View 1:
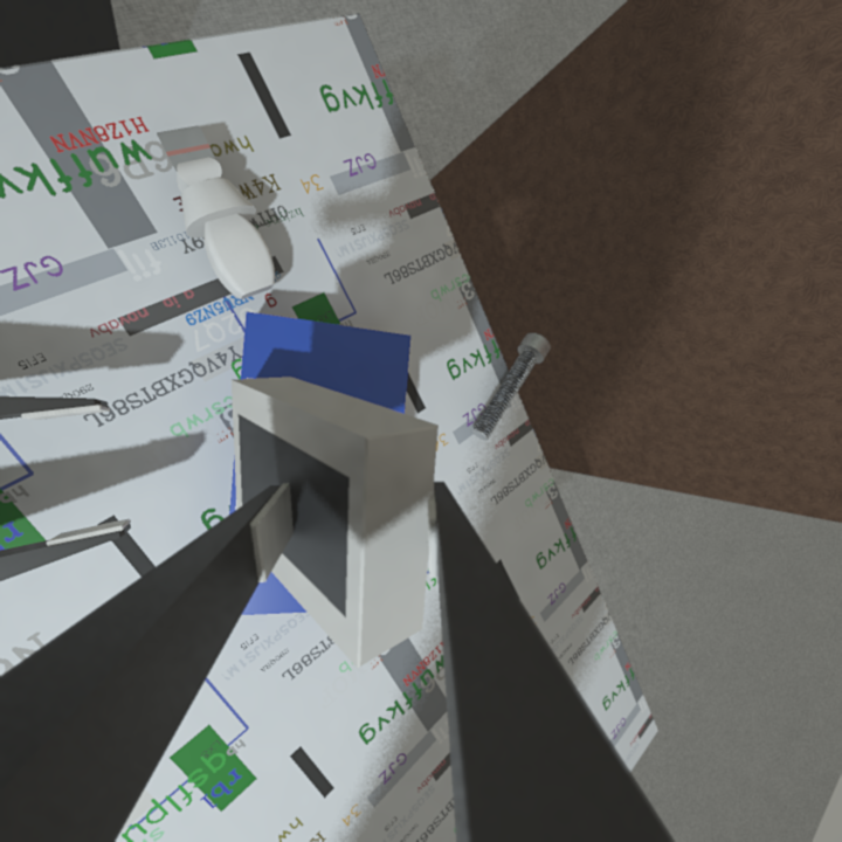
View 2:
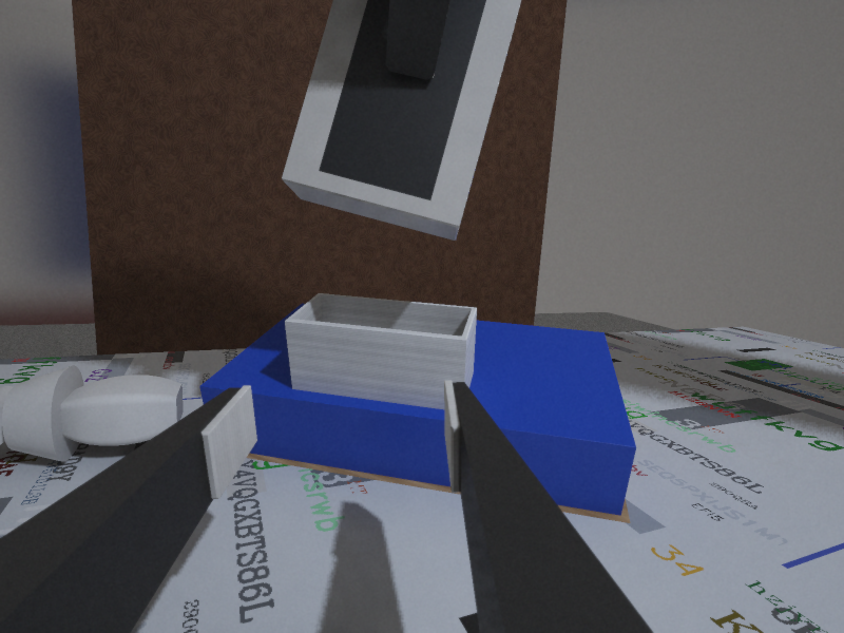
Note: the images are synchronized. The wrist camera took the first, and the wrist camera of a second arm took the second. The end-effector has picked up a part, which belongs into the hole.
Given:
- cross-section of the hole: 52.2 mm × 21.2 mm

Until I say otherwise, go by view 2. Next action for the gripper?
Swing the part's rear end 17 degrees left and 24 degrees towards the camera, pivoting on its leading end. Turn it 8 degrees clockwise, as seen from its rear end. Move the part 2.3 mm right. Then guide it straight in.
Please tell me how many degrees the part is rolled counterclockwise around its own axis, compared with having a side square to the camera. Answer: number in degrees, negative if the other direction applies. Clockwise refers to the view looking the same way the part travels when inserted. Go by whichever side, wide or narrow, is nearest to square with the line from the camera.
-11
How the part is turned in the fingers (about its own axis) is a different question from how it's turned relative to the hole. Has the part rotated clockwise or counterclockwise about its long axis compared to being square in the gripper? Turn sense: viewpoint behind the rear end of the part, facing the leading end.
clockwise
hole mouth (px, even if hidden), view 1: (273, 451)
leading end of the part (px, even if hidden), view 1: (263, 455)
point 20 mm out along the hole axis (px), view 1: (270, 457)
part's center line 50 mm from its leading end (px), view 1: (350, 514)
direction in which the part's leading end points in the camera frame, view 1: [-0.67, -0.22, 0.71]
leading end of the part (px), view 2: (373, 212)
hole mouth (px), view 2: (384, 313)
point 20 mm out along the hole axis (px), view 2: (382, 251)
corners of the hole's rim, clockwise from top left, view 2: (291, 318), (320, 294), (471, 308), (461, 336)
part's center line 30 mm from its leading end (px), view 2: (401, 112)
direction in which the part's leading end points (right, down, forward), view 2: [-0.27, 0.96, -0.03]
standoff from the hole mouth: 31.6 mm
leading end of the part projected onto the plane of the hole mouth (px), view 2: (376, 314)
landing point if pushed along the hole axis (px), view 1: (270, 446)
